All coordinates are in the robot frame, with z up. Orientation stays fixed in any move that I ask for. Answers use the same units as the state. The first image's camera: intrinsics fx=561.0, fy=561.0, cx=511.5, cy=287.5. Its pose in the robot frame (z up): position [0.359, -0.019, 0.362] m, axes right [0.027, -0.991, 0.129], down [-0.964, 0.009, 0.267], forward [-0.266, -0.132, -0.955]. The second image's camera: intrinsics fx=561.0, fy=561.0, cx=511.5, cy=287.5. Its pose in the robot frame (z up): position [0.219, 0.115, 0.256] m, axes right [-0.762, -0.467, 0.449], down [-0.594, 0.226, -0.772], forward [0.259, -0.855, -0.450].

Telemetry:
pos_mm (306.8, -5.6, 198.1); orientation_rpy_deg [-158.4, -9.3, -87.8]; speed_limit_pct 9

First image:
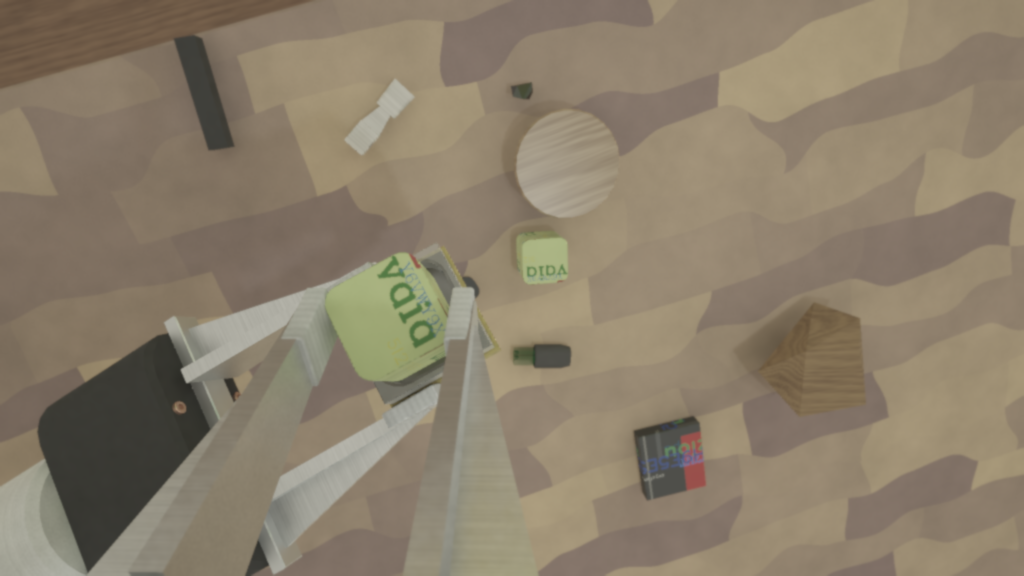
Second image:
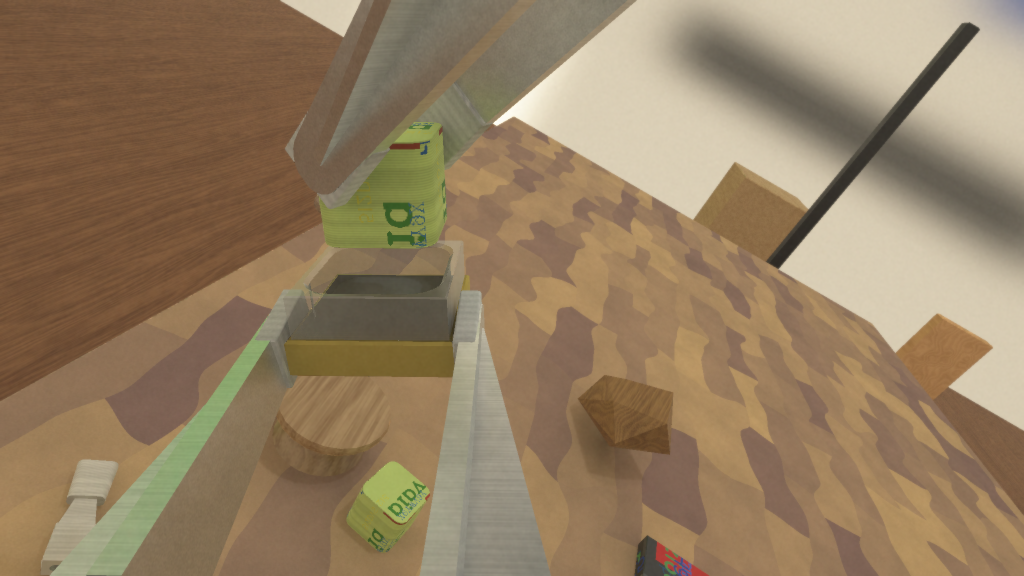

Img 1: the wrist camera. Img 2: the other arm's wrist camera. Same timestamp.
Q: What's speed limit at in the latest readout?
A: 9%
